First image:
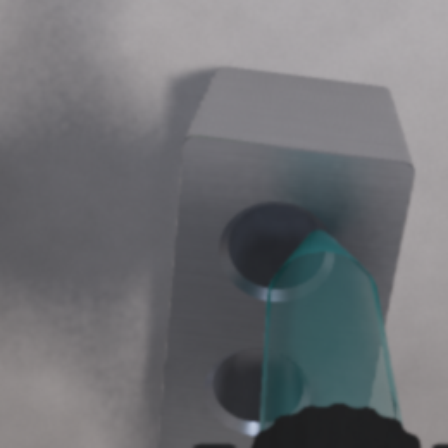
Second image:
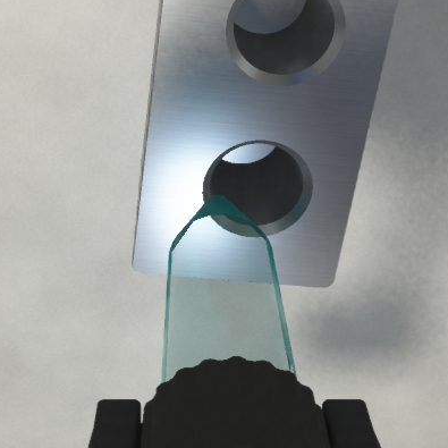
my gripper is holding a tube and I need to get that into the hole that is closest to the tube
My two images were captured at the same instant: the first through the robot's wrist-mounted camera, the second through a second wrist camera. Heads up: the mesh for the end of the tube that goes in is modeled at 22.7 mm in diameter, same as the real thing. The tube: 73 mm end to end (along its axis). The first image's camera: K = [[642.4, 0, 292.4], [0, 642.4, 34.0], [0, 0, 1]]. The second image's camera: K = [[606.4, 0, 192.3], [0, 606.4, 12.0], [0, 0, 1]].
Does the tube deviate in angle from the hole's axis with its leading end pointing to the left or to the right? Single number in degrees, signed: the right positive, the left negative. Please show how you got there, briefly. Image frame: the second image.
Leading end at (217, 204)
50 mm back along its center line: (228, 378)
If it were straight, that would be at (238, 378)
The difference has a component of 9.3 px to the left
At about 5.92 px/mm, that's 9.3 / 5.92 = 1.6 mm
Its tail end leans asin(1.6 / 50) = 2° that way, so its leading end points to the right
=> 2

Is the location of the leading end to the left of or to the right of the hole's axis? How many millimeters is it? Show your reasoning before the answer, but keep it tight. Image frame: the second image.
Leading end at (217, 204), hole at (257, 190)
Gap along the axis ≈ 0.2 mm
Pushed straight in, it lands at (217, 203)
Its miss has a component of 42.2 px to the left
Scale that way ≈ 4.04 px/mm
Offset = 42.2 / 4.04 = 10.4 mm
=> Left, 10.4 mm

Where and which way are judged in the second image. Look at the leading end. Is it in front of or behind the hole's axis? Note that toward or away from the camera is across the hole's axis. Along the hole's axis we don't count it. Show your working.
The second image: leading end at (217, 204), hole at (257, 190)
The first image: leading end at (318, 240), hole at (276, 252)
Let g be the gap along the axis, d the offset away from the second image's camera, and s the offset to the right in the second image
s ≈ -10.5 mm
In the second image it looks 1.2 mm out along the axis: 0.56 g + 0.83 d + 0.05 s = 1.2
In the first image it looks -3.6 mm out along the axis: 0.58 g - 0.79 d + 0.21 s = -3.6
Solving: g = 0.2 mm, d = 1.9 mm
=> Behind

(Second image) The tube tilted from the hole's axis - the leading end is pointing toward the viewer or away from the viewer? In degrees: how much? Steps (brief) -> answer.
If it were straight, the tube would be seen about 34° from end-on
It's seen about 34° from end-on
Its tail end leans 34 - 34 = 0°
=> 0 deg

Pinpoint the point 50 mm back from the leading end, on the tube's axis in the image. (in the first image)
(330, 425)

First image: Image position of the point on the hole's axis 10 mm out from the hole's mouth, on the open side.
(273, 280)

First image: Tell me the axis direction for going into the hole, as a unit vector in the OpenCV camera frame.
[0.03, -0.28, 0.96]

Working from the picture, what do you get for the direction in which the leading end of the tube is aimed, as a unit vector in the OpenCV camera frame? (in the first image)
[0.00, -0.28, 0.96]

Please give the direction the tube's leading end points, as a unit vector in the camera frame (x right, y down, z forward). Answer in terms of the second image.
[0.00, -0.28, 0.96]

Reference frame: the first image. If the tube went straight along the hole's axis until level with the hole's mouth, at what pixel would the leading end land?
(318, 240)

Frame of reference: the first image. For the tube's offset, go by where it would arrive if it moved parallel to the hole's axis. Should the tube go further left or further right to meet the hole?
left
